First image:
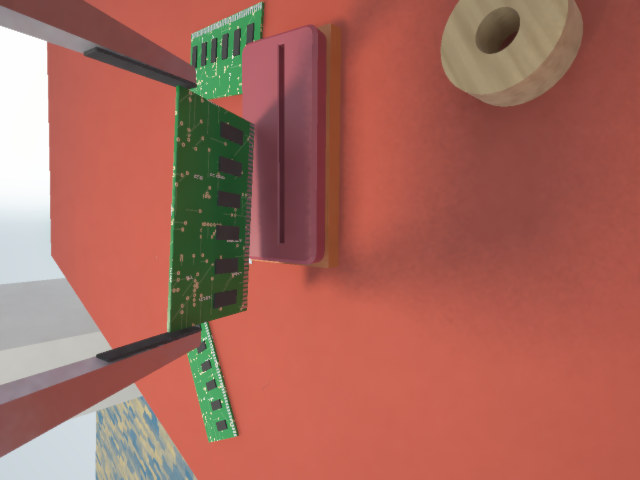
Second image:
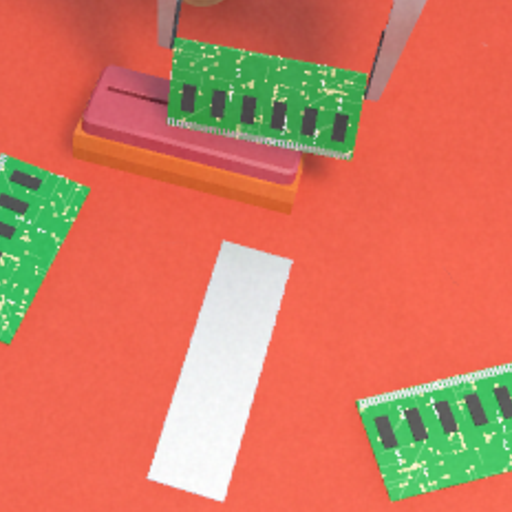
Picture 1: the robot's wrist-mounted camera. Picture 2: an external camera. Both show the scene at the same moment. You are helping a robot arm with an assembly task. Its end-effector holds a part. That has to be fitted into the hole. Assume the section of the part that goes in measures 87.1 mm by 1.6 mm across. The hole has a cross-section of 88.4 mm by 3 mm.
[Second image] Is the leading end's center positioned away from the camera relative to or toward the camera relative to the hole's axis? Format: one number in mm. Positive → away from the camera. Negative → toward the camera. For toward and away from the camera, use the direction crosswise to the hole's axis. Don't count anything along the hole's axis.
-17.7

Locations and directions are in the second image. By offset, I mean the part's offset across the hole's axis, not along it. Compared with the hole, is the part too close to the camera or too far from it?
Too close

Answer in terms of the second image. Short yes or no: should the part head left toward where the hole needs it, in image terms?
Yes

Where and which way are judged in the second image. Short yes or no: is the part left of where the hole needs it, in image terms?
No

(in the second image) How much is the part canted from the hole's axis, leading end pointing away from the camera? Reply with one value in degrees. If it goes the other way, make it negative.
-8
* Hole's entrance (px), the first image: [281, 145]
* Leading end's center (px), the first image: [249, 217]
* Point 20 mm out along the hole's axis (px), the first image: [250, 137]
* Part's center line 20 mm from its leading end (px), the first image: [221, 214]
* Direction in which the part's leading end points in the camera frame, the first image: [0.40, 0.01, 0.92]
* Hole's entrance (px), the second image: [196, 110]
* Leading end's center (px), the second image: [258, 142]
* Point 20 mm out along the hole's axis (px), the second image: [202, 78]
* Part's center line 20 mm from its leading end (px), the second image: [263, 105]
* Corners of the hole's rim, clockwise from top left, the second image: [109, 85], [286, 131], [285, 135], [107, 89]
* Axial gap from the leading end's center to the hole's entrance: 4.4 mm
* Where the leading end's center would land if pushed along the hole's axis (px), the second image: [257, 148]
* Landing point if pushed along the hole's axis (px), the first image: [255, 217]

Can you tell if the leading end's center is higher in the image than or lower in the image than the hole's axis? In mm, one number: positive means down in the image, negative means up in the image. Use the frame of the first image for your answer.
34.1

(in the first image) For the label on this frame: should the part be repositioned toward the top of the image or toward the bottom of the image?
Top

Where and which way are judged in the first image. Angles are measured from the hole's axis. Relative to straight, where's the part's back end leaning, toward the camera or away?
It's leaning toward the camera.
